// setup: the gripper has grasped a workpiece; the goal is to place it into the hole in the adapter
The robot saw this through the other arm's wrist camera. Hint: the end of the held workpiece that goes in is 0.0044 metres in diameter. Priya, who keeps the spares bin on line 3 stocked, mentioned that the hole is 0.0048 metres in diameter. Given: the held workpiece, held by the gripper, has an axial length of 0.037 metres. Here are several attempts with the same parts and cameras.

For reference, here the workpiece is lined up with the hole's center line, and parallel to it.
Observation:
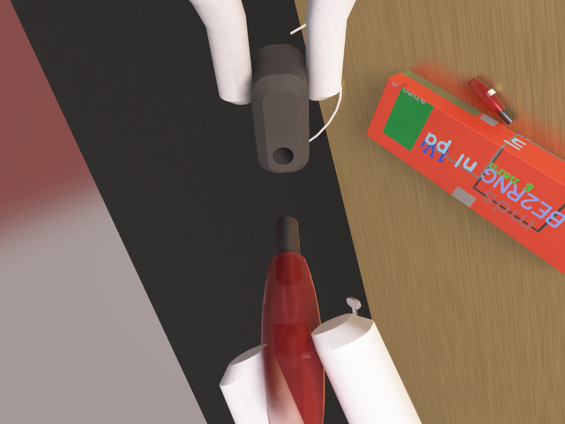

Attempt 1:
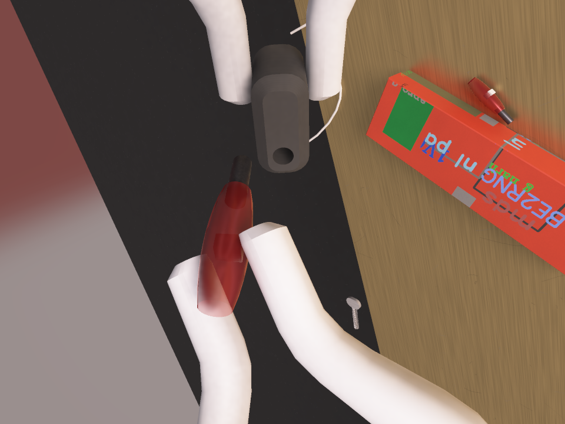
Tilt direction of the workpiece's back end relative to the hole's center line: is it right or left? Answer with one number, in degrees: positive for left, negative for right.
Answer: 4.8
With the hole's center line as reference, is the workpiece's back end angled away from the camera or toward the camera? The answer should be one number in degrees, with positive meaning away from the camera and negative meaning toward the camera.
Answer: 5.0
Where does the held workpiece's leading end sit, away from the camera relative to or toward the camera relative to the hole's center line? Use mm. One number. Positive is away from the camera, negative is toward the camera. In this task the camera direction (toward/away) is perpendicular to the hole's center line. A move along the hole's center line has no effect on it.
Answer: 2
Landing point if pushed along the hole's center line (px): (242, 161)
